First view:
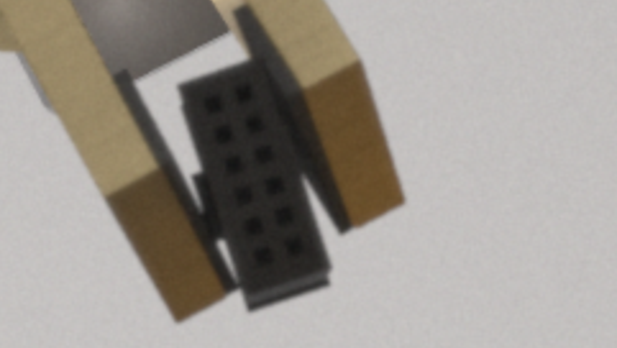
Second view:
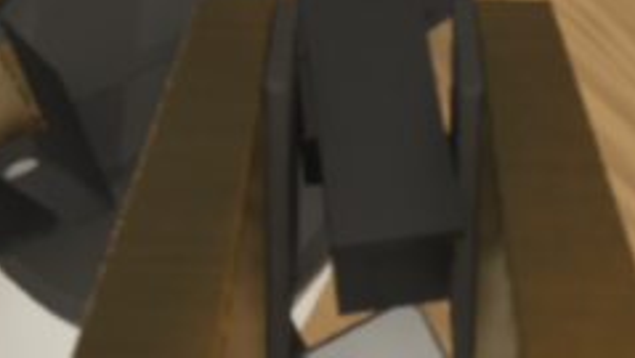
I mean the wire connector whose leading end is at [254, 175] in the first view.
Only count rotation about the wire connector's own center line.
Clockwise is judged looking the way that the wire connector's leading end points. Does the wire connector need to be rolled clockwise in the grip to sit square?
yes
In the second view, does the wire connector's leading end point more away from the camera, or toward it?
away
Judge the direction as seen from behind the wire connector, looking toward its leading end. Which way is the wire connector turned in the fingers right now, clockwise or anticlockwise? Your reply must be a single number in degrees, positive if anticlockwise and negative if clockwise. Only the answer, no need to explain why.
9
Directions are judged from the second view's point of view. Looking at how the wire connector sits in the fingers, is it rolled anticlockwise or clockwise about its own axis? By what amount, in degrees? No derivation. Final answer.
anticlockwise, 9°
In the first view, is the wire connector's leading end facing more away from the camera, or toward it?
toward
